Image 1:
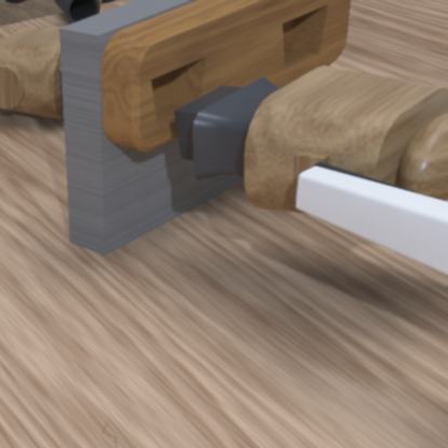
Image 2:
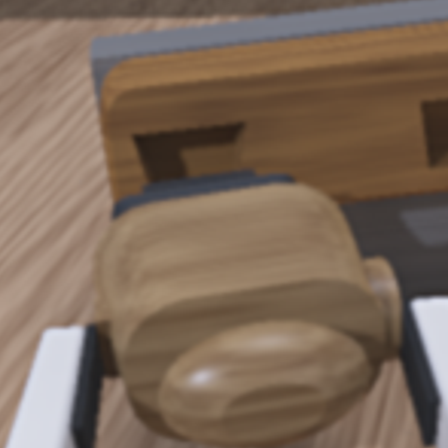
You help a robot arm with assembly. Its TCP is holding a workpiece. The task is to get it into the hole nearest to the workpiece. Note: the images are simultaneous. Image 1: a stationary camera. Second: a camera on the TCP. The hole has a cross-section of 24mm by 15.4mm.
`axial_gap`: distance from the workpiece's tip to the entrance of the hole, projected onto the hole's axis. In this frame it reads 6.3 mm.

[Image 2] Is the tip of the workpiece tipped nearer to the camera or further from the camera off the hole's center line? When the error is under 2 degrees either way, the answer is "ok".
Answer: Further

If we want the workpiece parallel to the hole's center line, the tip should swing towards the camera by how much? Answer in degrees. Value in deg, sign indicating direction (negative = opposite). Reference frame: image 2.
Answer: +3

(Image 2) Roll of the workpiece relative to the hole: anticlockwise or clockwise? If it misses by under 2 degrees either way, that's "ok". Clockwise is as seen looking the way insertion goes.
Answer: ok

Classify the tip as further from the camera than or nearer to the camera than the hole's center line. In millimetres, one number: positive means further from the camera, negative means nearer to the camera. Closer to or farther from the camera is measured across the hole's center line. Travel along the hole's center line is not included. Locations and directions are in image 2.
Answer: +8

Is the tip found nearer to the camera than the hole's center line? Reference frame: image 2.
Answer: No

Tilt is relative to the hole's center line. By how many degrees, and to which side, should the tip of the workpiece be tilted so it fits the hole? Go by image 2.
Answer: 5° to the right

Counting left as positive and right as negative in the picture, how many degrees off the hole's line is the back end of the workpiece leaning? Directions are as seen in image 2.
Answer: -5°
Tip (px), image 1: [197, 123]
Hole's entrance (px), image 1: [178, 94]
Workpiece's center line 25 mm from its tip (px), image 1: [276, 134]
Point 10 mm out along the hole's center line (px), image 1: [206, 100]
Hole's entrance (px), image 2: [192, 163]
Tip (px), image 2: [200, 208]
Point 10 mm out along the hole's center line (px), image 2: [194, 183]
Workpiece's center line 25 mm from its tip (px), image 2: [218, 259]
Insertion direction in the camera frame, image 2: [-0.05, -0.62, 0.78]
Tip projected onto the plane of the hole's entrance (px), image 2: [198, 196]
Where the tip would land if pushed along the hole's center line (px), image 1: [180, 118]
